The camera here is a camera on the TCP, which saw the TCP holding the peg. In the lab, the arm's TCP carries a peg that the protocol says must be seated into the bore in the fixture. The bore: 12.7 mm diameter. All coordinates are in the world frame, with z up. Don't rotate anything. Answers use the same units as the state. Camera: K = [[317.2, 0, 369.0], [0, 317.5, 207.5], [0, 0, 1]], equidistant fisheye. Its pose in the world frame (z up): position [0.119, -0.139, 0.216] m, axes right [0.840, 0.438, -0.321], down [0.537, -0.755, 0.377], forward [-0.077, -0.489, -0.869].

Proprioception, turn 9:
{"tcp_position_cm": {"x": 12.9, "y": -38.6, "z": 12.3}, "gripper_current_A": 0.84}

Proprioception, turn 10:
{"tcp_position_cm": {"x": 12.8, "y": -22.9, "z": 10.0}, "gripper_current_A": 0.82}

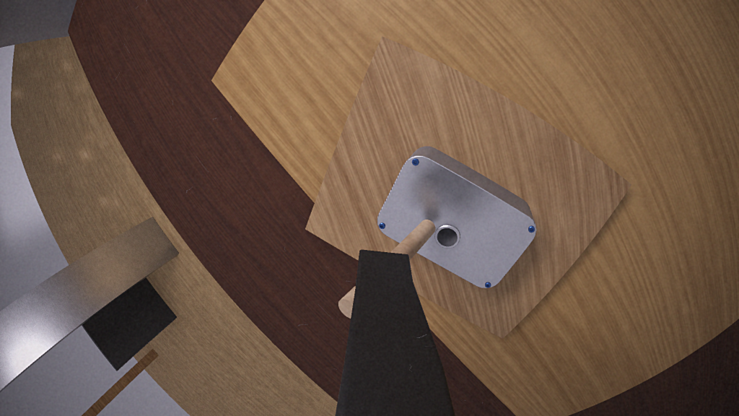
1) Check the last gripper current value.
0.82 A

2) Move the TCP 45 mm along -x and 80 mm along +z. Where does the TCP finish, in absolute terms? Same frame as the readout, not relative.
{"x": 8.3, "y": -22.9, "z": 18.0}

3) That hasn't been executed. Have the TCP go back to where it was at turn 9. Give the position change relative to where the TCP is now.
{"x": 0.1, "y": -15.7, "z": 2.3}

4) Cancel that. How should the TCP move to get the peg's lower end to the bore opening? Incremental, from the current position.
{"x": 1.4, "y": -0.2, "z": -0.6}
